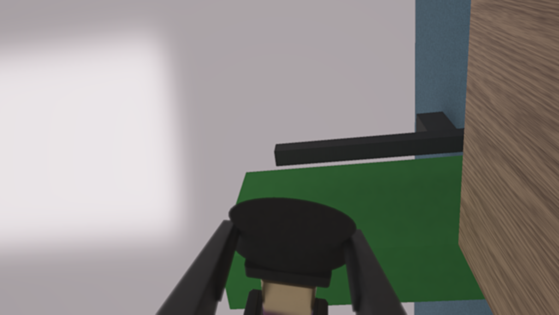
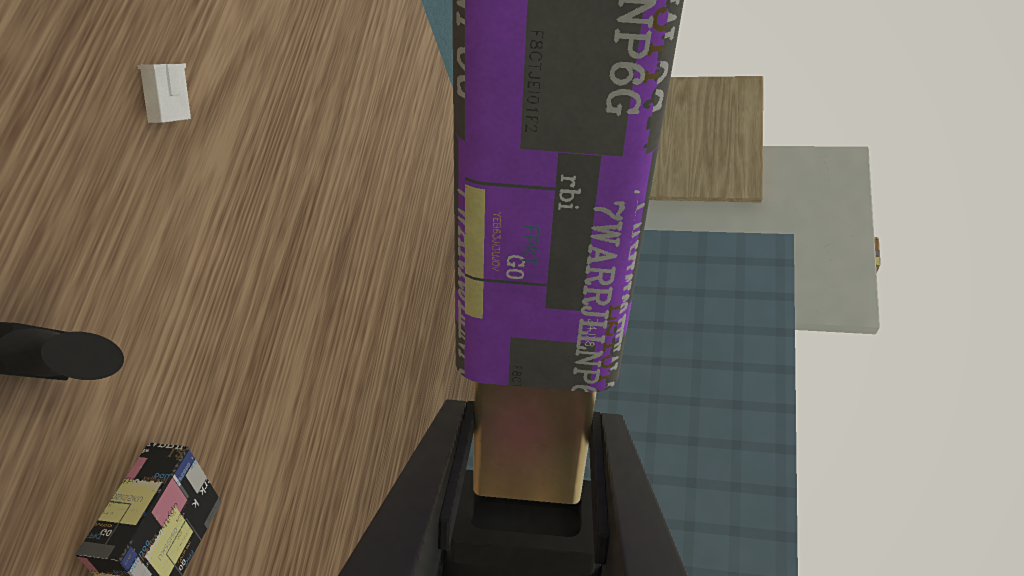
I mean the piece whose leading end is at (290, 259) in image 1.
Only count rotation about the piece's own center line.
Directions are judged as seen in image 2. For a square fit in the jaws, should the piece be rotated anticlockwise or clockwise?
Clockwise
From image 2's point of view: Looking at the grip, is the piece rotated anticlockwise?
Yes
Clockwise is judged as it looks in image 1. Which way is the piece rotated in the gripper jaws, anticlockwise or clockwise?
Clockwise
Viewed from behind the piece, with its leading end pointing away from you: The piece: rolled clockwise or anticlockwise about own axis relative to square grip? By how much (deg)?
4 deg clockwise
